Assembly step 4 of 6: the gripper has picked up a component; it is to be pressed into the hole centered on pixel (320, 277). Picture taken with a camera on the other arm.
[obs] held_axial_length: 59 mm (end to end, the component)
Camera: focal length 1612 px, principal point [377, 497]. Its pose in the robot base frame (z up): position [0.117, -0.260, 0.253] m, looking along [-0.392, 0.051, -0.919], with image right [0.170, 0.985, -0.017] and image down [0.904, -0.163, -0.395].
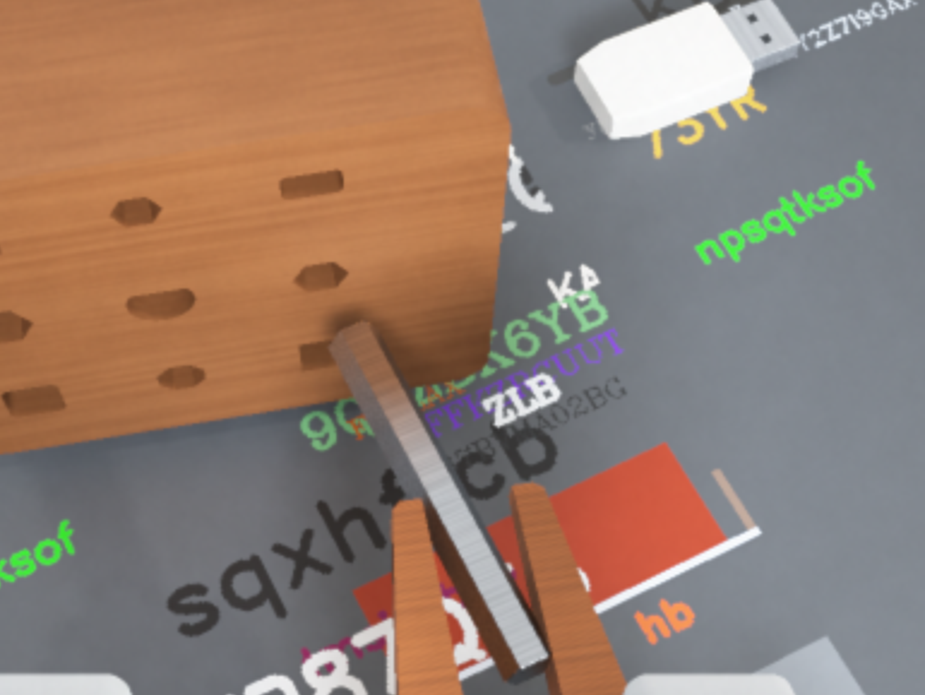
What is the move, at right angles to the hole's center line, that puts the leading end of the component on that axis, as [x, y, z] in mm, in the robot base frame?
[0.0, -3.6, 11.3]
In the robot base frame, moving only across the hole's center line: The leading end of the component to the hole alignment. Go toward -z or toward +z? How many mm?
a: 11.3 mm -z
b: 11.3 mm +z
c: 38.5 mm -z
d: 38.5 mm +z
b
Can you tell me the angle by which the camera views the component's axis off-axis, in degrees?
61.8°
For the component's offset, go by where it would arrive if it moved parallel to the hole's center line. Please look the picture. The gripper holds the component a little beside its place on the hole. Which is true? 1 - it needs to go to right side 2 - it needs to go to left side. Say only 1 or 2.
2
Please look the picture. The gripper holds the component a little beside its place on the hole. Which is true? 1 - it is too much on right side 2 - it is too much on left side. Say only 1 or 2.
1
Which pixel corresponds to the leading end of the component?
[352, 337]
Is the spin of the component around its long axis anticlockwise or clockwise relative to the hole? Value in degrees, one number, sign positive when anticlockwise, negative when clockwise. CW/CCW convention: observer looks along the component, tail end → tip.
-3.3
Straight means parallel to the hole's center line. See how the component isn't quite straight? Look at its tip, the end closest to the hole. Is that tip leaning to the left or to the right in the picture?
Left
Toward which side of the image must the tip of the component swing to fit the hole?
Right
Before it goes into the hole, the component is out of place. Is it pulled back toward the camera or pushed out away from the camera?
Pushed out
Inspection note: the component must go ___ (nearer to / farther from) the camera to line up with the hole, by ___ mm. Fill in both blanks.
Nearer to, 11.5 mm
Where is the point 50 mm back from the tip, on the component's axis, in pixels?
[501, 614]
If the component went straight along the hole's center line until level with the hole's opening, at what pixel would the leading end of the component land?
[347, 311]
